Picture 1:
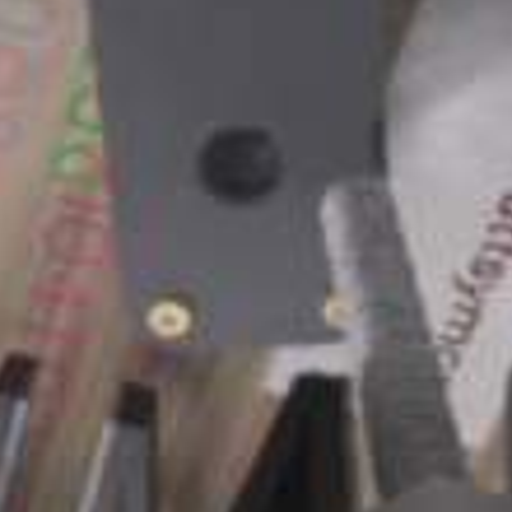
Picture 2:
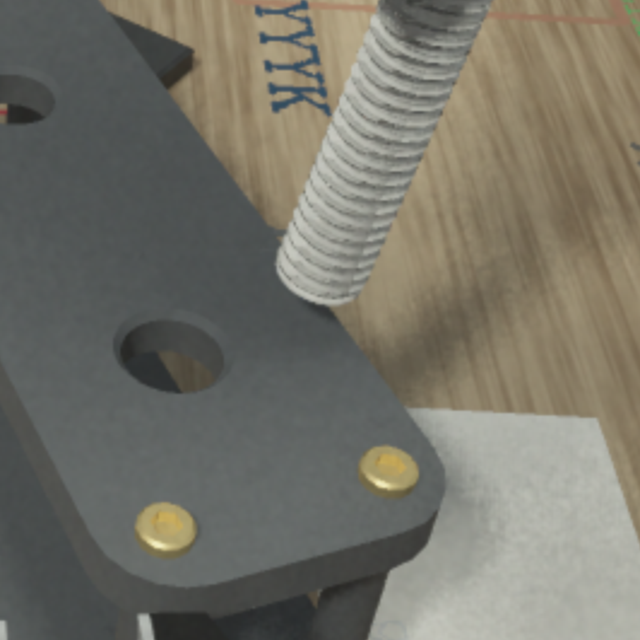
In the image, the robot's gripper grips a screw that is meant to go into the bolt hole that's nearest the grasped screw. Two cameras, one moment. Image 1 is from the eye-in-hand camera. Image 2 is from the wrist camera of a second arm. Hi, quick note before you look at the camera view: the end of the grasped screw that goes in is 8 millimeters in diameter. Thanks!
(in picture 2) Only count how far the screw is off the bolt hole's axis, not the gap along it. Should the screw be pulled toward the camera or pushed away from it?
pulled

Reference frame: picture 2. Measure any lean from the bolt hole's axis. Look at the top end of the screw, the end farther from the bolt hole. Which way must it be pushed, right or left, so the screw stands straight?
Left

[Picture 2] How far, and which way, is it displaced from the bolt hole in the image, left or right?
11 mm right

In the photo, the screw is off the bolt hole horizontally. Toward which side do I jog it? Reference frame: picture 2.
The left side

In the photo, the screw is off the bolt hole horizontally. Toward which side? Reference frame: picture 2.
The right side
